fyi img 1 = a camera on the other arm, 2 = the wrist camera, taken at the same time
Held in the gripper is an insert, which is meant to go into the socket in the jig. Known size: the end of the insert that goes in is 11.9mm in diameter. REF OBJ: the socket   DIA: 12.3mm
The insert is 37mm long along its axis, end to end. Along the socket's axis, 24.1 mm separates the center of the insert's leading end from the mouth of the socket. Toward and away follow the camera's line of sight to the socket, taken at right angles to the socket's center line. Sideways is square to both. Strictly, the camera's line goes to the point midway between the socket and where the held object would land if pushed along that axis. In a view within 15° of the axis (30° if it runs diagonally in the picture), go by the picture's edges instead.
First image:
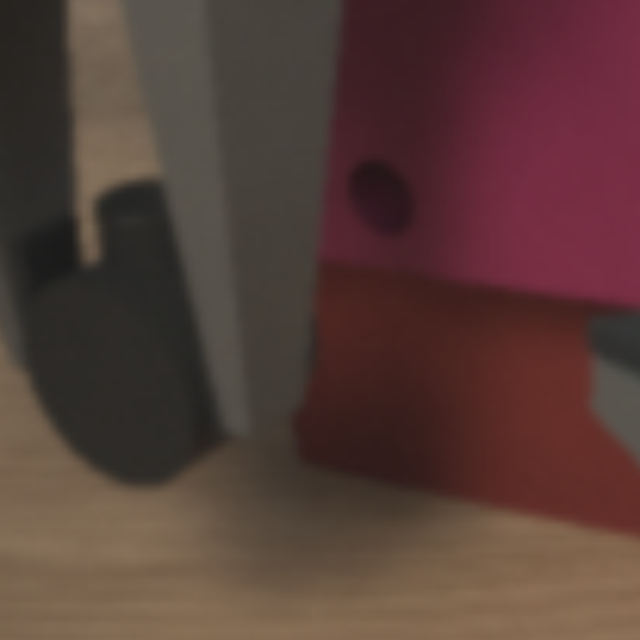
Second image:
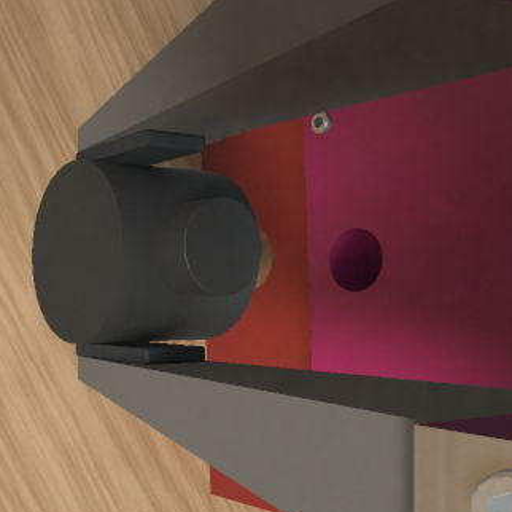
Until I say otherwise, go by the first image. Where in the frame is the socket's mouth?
(380, 198)

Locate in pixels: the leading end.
(282, 275)

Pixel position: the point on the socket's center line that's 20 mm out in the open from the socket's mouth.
(298, 249)

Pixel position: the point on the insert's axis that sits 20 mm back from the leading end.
(190, 333)

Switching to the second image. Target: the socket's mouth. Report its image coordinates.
(355, 260)

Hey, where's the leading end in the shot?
(250, 257)

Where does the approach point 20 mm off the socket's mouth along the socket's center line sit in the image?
(276, 257)

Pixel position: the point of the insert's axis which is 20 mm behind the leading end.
(159, 254)

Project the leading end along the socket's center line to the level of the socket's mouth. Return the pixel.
(345, 260)

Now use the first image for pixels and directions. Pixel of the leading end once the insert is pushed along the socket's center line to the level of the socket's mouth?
(381, 213)

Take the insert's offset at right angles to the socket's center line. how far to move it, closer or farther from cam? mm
closer, 1.3 mm

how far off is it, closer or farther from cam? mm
farther, 1.3 mm
